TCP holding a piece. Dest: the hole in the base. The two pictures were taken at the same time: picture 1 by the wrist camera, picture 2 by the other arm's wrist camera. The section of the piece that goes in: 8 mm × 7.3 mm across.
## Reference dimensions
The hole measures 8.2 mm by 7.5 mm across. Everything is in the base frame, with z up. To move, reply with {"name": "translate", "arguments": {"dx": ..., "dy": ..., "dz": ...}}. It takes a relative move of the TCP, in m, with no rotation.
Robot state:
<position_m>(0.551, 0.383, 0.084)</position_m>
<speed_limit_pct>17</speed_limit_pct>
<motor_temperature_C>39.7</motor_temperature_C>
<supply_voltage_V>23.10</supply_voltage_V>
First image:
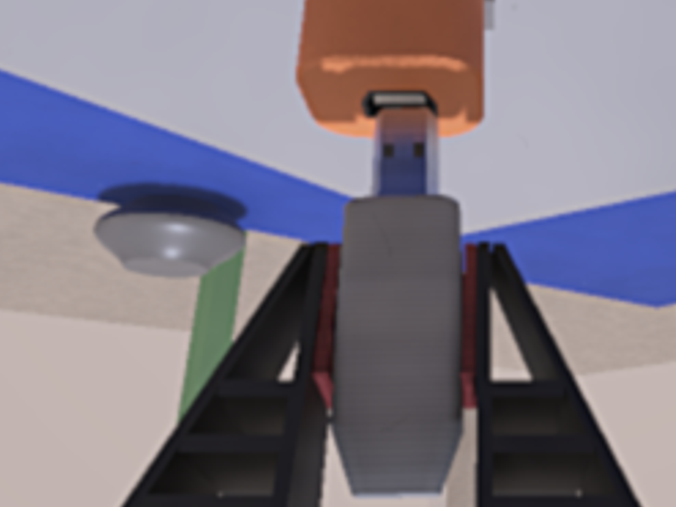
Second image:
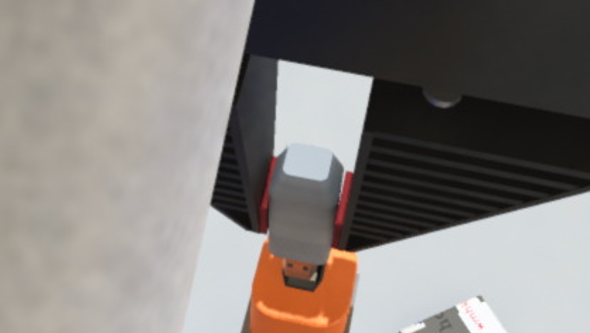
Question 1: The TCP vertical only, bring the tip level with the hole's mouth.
{"name": "translate", "arguments": {"dx": 0.000, "dy": 0.000, "dz": -0.002}}
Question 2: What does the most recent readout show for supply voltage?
23.10 V
